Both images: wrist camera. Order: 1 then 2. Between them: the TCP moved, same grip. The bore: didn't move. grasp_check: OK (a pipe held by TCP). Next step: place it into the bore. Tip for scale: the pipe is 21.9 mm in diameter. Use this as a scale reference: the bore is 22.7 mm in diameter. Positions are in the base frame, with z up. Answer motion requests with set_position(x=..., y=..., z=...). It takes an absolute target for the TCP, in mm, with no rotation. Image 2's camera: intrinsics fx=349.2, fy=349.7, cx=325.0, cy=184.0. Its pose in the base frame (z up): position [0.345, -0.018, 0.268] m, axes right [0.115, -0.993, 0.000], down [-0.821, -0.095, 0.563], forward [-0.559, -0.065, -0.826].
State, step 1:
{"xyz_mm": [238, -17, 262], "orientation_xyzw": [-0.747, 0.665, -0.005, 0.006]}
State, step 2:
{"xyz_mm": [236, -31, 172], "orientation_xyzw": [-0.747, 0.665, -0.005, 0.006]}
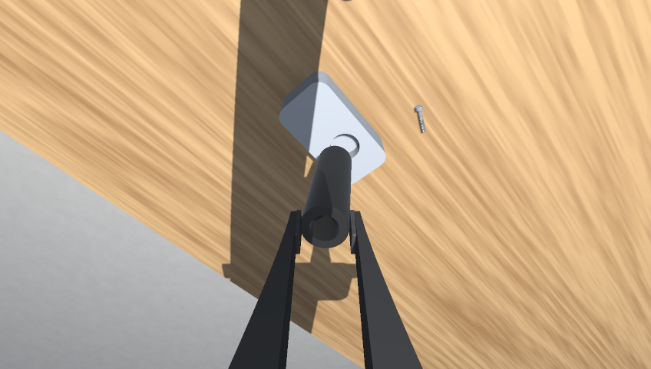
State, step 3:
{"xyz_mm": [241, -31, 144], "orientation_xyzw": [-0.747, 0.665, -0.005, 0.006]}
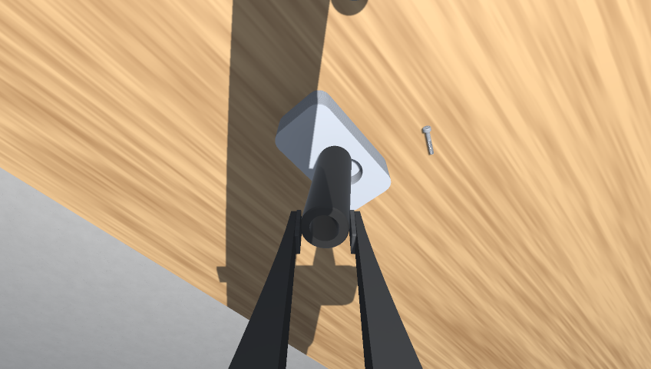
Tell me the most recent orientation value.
[-0.747, 0.665, -0.005, 0.006]
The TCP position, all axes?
[241, -31, 144]
